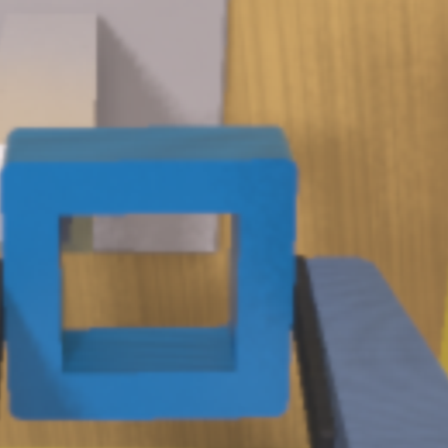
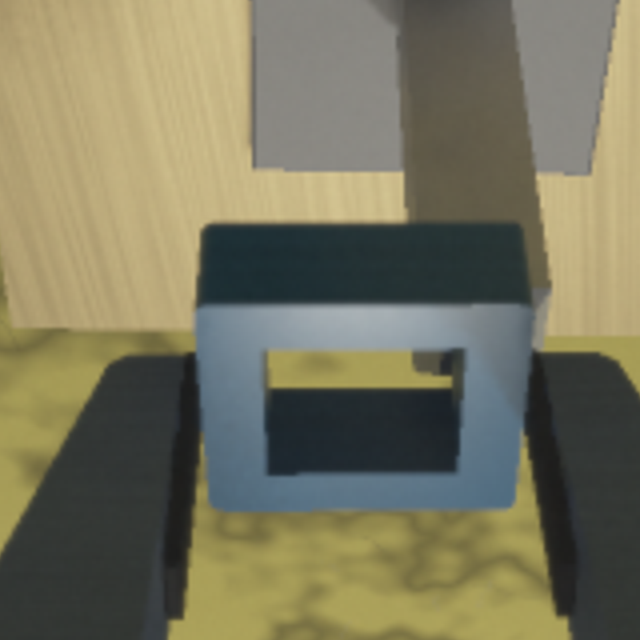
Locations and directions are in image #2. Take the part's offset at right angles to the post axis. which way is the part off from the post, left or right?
left

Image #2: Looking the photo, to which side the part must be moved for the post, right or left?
Right

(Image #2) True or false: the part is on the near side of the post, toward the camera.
True

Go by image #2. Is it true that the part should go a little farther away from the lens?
Yes

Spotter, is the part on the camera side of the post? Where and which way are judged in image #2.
Yes
